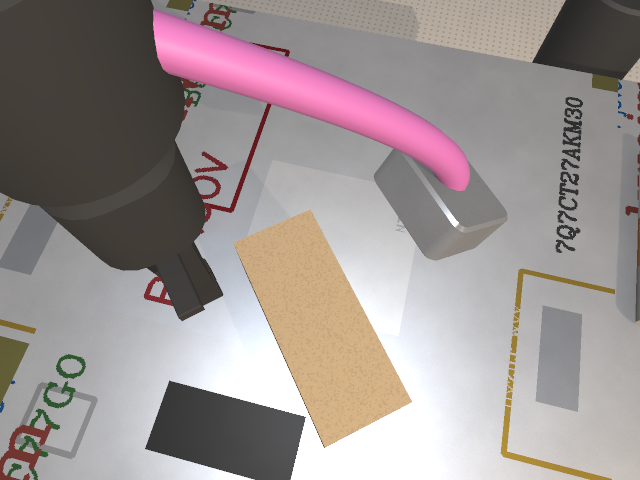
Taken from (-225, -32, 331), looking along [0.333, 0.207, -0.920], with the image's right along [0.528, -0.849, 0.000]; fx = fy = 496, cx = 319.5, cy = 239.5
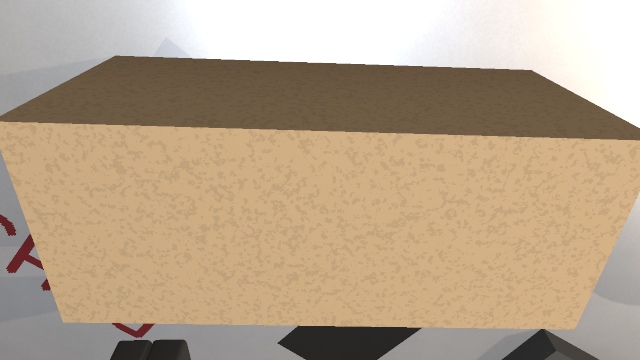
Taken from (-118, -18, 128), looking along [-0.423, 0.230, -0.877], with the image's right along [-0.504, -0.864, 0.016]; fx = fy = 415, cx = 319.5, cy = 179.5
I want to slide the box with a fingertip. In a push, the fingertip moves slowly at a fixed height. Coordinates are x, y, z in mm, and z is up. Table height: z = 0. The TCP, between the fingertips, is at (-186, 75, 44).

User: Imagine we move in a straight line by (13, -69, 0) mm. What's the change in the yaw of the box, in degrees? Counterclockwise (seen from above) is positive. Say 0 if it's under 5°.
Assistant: 0
